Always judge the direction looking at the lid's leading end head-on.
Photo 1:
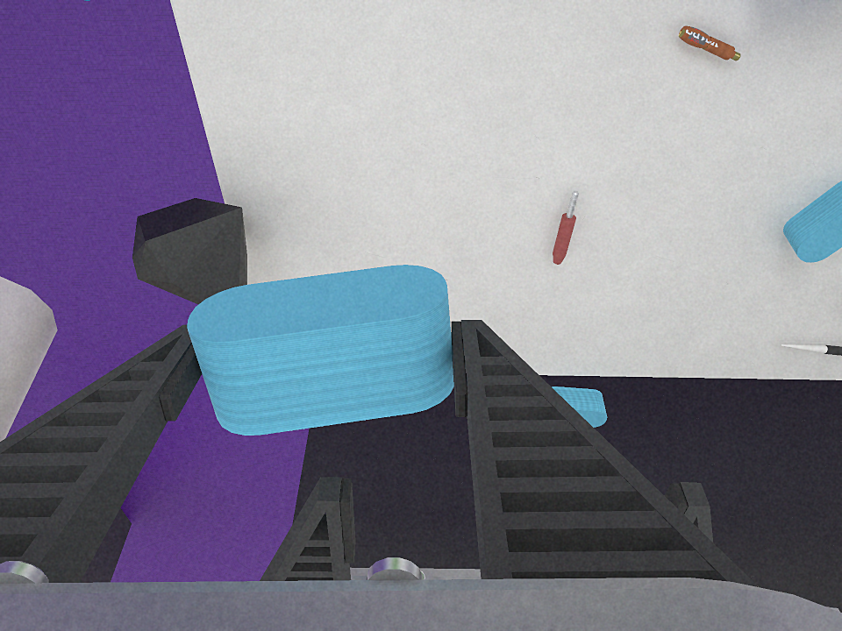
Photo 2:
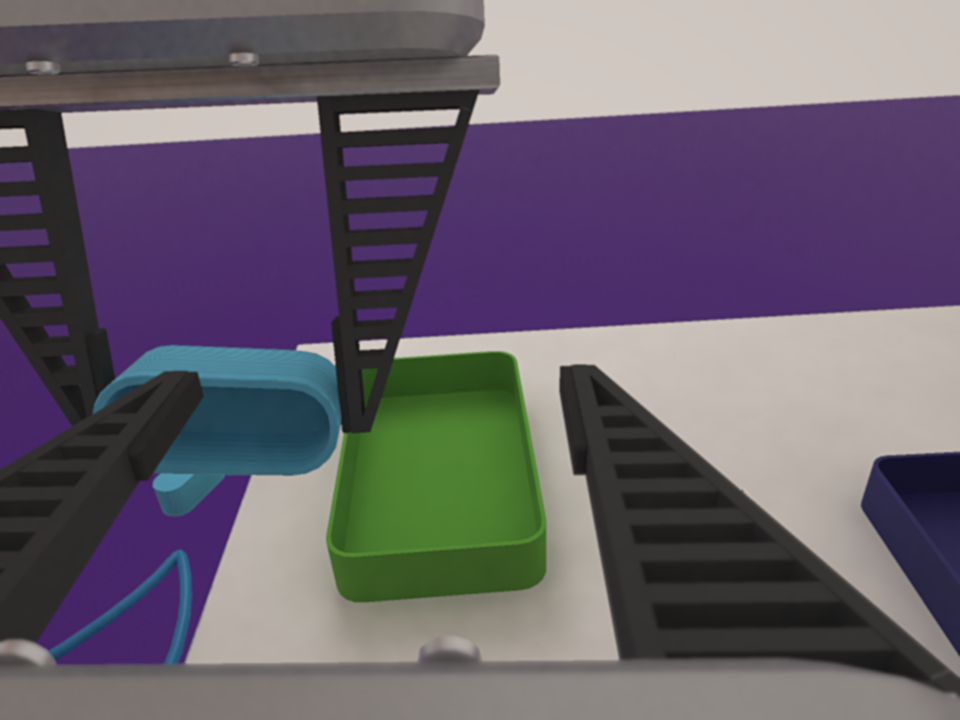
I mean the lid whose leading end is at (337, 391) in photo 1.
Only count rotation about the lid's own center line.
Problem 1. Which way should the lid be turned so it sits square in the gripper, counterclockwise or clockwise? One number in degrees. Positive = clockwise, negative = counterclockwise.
-7
